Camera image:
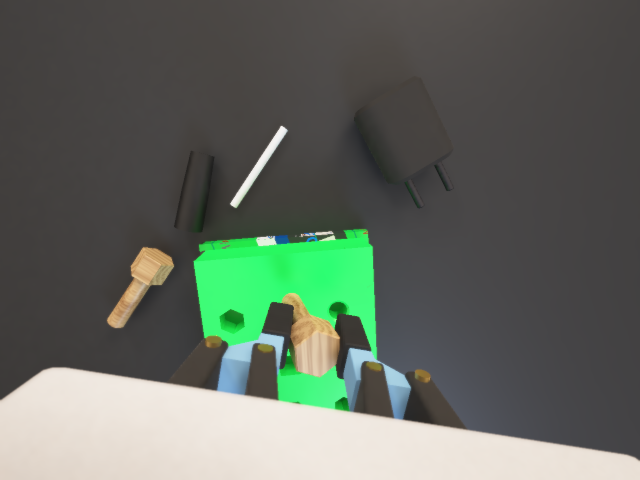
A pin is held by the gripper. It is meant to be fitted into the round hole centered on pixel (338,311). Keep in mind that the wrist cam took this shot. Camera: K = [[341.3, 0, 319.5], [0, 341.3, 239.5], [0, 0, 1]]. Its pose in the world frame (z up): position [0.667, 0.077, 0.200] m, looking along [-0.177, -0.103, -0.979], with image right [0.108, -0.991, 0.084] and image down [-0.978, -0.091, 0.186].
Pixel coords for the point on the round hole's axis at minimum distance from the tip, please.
(340, 318)

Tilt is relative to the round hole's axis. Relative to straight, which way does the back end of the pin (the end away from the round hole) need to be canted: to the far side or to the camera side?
Camera side

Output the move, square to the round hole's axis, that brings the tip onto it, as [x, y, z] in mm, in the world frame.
[-7.1, -25.5, 0.0]

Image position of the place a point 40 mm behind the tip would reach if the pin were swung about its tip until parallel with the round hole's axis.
(290, 340)

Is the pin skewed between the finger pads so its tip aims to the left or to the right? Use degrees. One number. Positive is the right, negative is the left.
-15.4

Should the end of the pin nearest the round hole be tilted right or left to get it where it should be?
right

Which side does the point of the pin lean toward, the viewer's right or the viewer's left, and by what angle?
The viewer's left, 11.1°

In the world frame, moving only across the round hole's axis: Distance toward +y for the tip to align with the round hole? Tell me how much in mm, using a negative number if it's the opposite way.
-26

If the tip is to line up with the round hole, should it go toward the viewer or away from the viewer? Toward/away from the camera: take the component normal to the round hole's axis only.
away

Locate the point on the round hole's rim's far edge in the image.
(339, 319)

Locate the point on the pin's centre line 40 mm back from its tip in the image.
(312, 343)

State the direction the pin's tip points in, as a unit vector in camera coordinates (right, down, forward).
[-0.29, -0.23, 0.93]

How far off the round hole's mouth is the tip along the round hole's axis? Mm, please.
9 mm

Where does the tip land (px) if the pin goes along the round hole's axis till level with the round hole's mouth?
(290, 294)

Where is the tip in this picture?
(290, 301)

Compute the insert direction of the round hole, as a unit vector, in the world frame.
[0.00, 0.00, -1.00]
